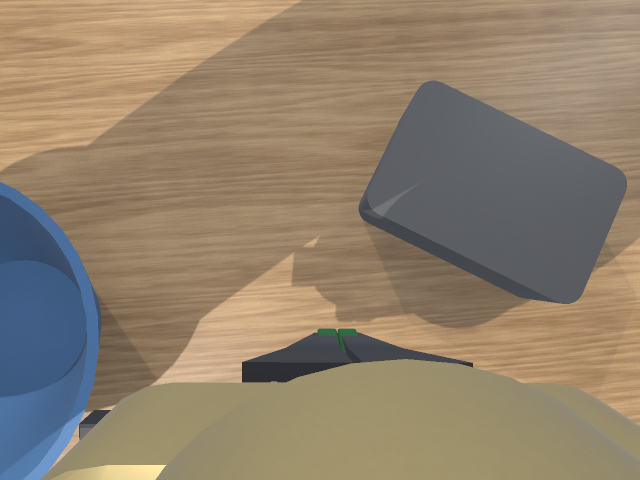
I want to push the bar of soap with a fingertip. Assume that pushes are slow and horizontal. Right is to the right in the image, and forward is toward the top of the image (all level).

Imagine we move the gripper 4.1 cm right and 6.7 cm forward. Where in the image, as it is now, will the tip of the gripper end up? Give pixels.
(438, 168)

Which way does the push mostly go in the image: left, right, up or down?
up

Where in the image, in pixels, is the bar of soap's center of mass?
(482, 196)

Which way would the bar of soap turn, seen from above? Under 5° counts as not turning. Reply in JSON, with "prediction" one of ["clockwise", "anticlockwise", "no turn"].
{"prediction": "clockwise"}

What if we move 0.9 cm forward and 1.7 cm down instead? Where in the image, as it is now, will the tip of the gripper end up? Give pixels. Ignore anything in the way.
(334, 311)

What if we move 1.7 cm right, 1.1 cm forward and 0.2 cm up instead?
(382, 310)
